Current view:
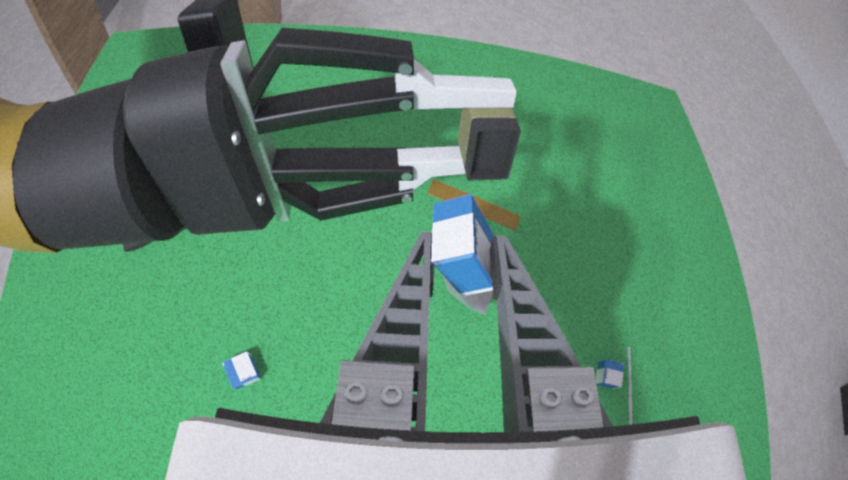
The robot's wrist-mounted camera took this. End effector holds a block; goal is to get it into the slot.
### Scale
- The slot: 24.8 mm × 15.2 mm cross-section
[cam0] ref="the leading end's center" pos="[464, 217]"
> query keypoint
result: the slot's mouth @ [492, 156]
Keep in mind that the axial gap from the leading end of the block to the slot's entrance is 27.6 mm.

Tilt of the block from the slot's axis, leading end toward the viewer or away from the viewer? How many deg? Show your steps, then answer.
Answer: If it were straight, the block would be seen about 53° from end-on
It's seen about 51° from end-on
Its tail end leans 53 - 51 = 2° toward the viewer, so its leading end points away from the viewer
So: 2° away
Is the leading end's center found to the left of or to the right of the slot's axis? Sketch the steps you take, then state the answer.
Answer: Leading end at [464, 217], slot at [492, 156]
Gap along the axis ≈ 27.6 mm
Pushed straight in, it lands at [453, 160]
Its miss has a component of 39.7 px to the left
Scale that way ≈ 2.63 px/mm
Offset = 39.7 / 2.63 = 15.1 mm
So: Left
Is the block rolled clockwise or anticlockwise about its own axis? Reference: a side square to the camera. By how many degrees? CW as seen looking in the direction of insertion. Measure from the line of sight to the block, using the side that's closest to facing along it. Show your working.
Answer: Across its leading end, its midline runs from [449, 221] to [480, 213]
Square to the camera, that would run from [448, 217] to [481, 217]
So it's rolled about 20° anticlockwise
So: 20° anticlockwise
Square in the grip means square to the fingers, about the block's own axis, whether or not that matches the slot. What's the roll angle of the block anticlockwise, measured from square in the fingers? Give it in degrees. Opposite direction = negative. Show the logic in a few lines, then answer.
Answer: Across its leading end, its midline runs from [449, 221] to [480, 213]
Square in the fingers, that would run from [448, 216] to [481, 218]
So it's rolled about 28° anticlockwise
So: 28
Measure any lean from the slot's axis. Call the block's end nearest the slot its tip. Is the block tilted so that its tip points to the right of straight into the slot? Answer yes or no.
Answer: yes
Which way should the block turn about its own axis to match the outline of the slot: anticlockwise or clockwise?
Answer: Clockwise
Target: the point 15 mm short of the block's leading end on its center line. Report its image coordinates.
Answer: [465, 254]
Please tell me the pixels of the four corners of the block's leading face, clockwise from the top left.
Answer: [437, 203], [469, 194], [490, 230], [460, 237]
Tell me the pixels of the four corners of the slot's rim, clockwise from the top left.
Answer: [477, 131], [518, 131], [505, 177], [469, 178]
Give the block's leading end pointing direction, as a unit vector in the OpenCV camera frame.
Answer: [0.04, -0.81, 0.58]
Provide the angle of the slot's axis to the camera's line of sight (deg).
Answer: 46
